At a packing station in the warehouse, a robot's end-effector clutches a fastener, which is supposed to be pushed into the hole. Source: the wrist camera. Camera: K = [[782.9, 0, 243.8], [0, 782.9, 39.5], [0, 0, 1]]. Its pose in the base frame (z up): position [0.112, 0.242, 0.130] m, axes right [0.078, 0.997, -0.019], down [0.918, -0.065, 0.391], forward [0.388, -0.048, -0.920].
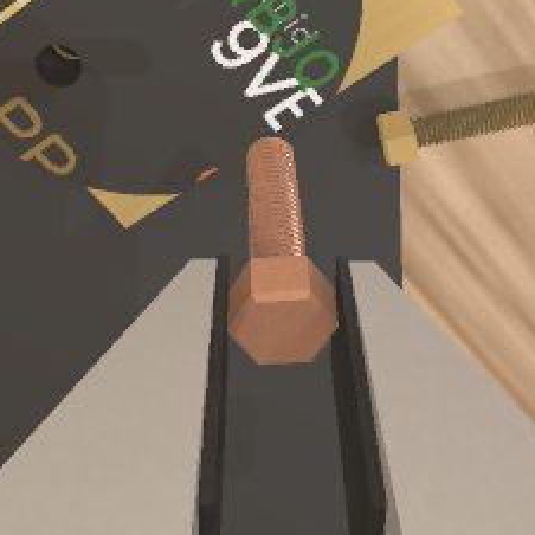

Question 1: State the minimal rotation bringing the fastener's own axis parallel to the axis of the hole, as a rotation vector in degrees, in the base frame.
[2, -5, 0]
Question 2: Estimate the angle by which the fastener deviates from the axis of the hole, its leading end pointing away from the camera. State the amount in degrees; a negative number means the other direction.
-4
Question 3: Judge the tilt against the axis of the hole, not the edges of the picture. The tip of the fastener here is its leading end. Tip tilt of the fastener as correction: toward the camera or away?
As correction, the tip should be tilted 4° away from the camera.
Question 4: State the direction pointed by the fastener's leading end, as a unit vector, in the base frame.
[-0.08, -0.03, -1.00]
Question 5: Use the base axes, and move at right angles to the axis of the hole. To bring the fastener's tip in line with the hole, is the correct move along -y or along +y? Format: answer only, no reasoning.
-y
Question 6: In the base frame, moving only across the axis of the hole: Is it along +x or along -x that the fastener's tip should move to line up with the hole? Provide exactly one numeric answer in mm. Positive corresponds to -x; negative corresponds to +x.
+3.6
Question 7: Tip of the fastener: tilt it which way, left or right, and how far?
3° to the right
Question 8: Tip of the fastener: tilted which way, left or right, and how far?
3° to the left
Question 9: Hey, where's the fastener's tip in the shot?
(270, 155)
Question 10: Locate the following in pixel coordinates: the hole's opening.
(58, 66)
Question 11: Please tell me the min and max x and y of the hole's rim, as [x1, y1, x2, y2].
[35, 44, 81, 87]
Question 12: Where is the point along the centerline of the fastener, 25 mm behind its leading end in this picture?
(281, 307)
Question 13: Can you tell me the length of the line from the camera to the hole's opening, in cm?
12.4 cm
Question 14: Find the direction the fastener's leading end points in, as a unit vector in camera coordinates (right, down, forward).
[-0.01, -0.46, 0.89]
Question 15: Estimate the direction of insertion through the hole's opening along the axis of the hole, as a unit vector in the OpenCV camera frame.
[0.02, -0.39, 0.92]
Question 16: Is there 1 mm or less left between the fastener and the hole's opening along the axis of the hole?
no
